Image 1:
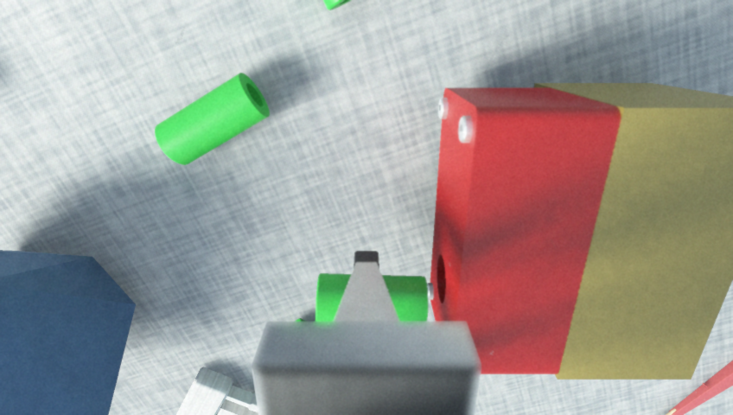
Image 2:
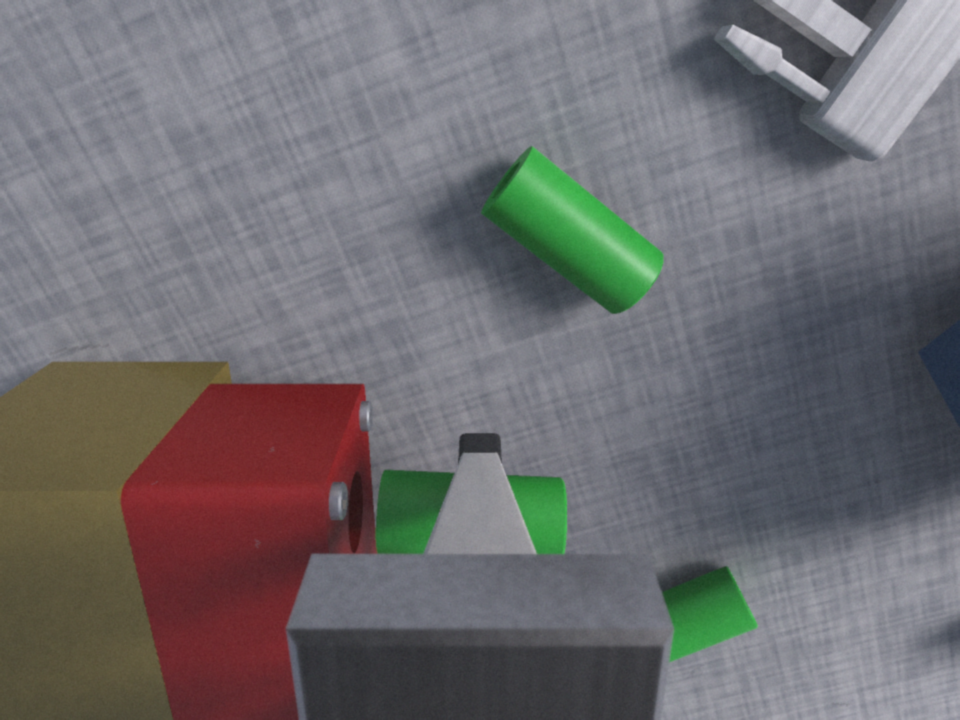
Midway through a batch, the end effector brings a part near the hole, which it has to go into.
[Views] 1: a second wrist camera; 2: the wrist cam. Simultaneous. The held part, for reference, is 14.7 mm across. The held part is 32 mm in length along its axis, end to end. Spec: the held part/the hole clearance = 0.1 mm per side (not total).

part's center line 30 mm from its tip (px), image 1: (323, 298)
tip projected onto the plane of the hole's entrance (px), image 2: (348, 511)
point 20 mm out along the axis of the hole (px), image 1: (376, 278)
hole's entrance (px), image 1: (441, 278)
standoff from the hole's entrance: 6 mm
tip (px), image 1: (423, 301)
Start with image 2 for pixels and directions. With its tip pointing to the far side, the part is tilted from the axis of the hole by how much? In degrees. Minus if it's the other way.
-1
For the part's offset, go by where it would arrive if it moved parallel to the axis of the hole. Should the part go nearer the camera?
No
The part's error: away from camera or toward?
Toward the camera.
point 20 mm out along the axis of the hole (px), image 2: (463, 511)
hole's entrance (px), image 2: (356, 511)
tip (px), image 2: (382, 511)
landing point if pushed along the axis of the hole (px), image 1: (443, 301)
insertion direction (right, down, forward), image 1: [1.00, 0.00, 0.00]
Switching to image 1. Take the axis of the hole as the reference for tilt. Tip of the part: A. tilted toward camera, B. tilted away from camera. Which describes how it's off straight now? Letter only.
B
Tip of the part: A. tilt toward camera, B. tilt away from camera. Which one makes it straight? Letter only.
A
